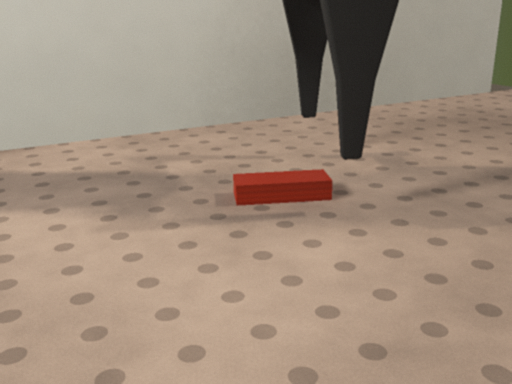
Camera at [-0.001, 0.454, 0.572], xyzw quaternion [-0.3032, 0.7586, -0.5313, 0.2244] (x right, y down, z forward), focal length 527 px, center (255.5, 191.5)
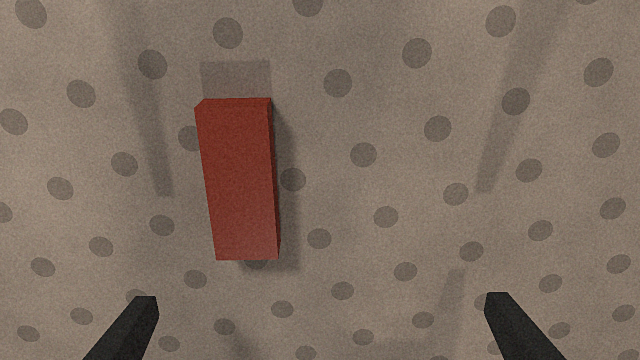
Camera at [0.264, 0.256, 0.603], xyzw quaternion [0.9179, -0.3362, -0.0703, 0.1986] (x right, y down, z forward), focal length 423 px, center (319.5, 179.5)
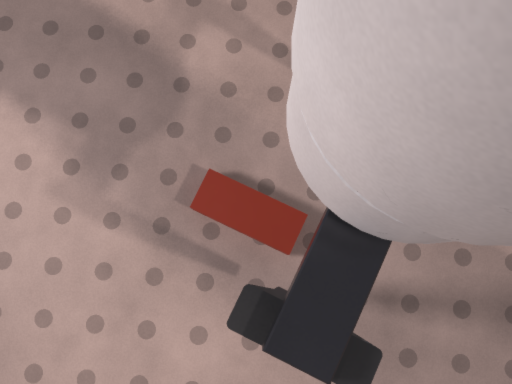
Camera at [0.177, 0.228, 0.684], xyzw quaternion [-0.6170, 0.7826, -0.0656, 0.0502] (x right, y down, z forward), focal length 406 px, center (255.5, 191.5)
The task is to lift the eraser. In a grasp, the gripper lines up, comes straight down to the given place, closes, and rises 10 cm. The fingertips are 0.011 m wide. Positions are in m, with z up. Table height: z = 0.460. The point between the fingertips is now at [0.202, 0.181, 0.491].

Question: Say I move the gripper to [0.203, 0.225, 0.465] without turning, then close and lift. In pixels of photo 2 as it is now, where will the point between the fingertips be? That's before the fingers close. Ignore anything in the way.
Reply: [243, 179]

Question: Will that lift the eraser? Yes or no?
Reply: Yes
